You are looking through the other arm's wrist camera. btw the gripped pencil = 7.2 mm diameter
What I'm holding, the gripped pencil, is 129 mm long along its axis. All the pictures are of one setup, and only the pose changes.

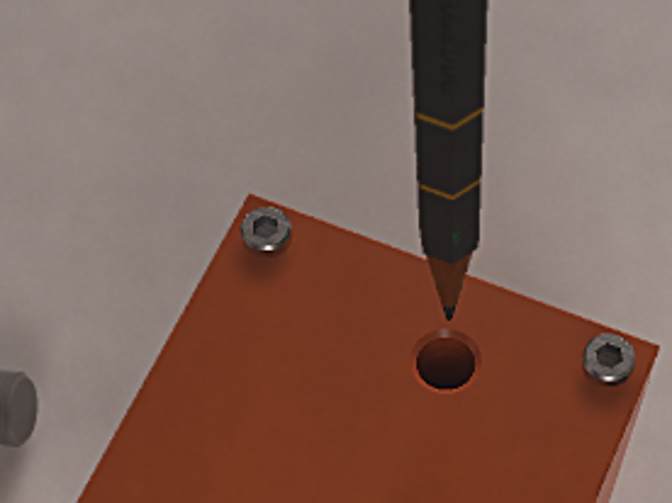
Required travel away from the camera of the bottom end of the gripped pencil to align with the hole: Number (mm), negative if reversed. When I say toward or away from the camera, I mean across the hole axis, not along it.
-1.3
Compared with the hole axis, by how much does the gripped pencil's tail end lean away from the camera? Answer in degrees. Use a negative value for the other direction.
0
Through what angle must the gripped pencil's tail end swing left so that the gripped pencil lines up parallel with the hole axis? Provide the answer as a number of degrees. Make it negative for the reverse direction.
0

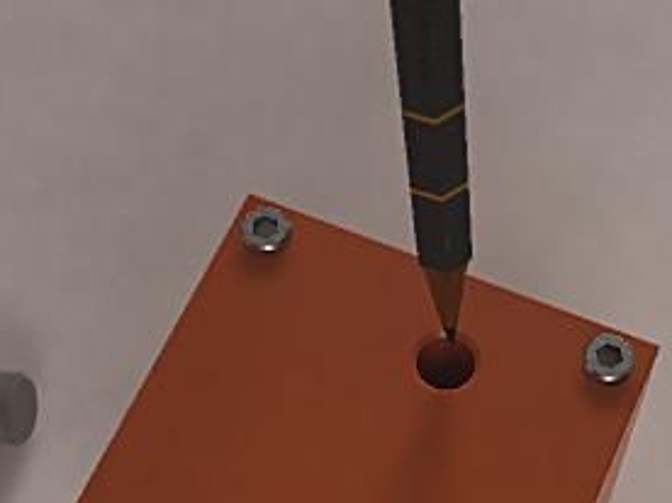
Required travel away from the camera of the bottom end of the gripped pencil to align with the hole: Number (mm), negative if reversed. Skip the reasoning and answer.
-1.3
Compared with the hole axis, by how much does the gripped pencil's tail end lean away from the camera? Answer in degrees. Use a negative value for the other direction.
8
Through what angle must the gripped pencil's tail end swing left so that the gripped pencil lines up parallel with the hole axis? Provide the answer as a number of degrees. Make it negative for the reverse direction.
-3

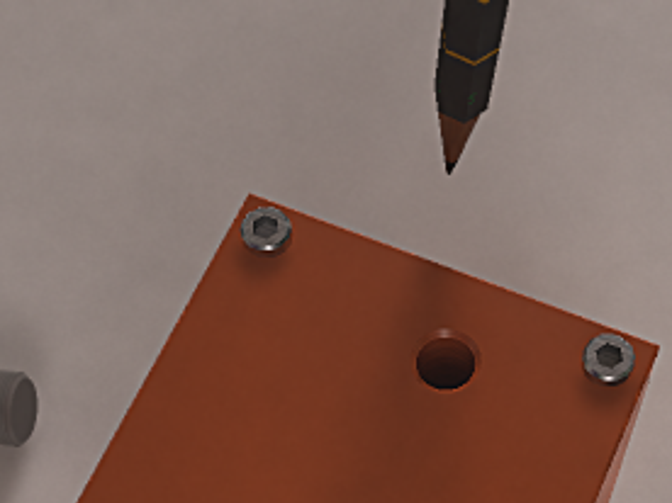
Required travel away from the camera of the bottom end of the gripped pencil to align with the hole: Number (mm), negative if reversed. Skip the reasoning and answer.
-28.8
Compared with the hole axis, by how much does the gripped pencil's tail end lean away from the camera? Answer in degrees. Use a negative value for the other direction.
-6
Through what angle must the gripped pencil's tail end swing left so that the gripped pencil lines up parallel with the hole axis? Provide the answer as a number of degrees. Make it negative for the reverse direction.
5

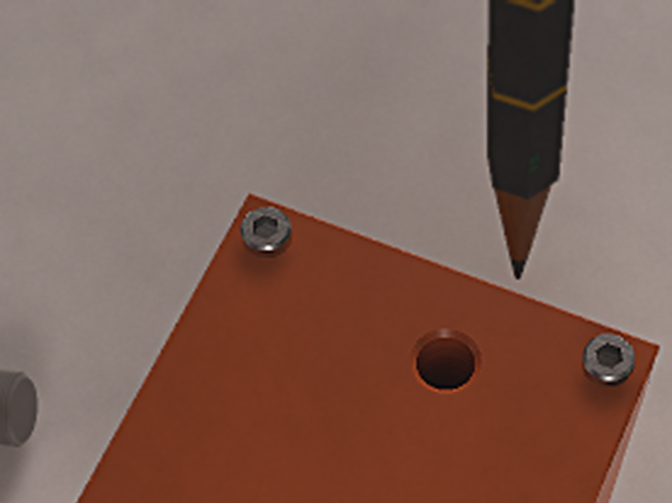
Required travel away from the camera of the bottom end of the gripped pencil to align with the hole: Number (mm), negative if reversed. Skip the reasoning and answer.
5.4
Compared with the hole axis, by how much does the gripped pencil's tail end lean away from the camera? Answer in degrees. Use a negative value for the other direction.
2
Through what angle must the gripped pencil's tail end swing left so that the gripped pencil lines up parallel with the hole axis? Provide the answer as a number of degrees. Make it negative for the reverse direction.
-1

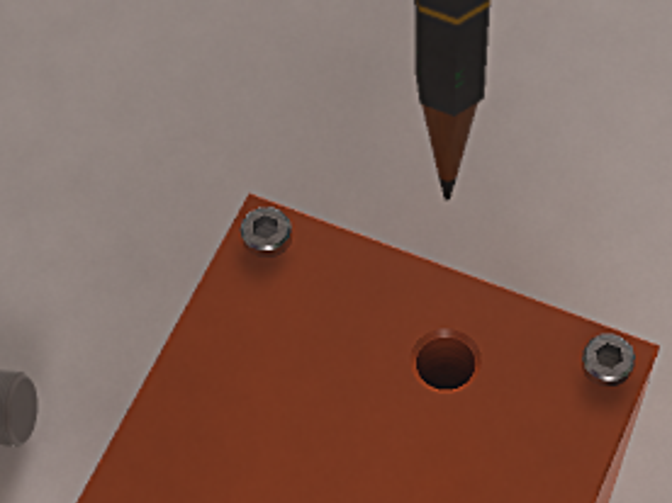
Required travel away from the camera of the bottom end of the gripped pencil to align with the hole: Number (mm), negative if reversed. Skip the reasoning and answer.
-4.9
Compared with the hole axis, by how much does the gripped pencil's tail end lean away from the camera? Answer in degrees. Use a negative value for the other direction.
1
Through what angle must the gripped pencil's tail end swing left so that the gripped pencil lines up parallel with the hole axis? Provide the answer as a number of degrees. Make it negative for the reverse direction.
1

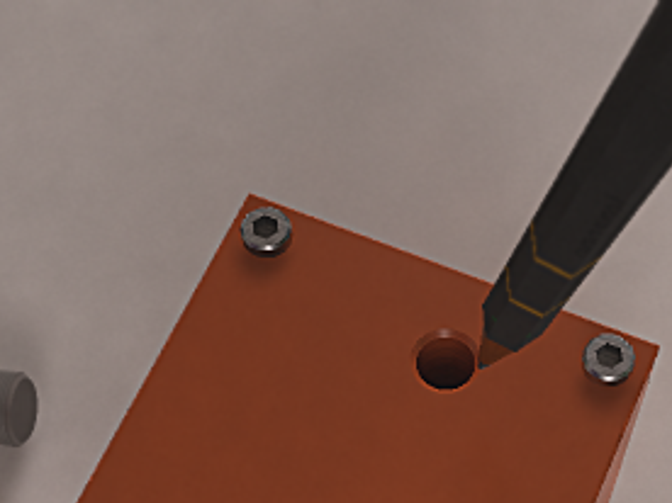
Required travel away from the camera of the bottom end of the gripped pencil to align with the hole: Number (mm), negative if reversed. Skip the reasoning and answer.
5.6
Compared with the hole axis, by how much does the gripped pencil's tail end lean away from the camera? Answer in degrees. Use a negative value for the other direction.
-11
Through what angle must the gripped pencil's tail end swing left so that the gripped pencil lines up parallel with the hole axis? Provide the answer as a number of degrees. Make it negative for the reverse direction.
10

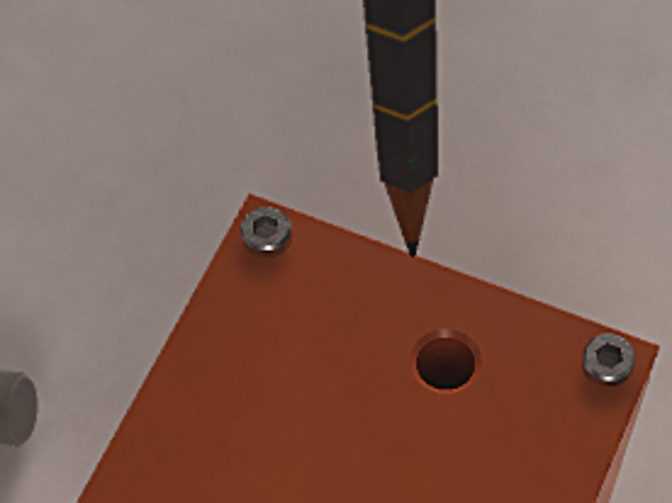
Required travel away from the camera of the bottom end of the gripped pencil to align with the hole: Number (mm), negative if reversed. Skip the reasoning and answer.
-6.3
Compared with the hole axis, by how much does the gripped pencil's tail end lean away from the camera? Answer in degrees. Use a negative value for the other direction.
-1
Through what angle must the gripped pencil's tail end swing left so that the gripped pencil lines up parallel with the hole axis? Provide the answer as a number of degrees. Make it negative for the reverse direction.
0
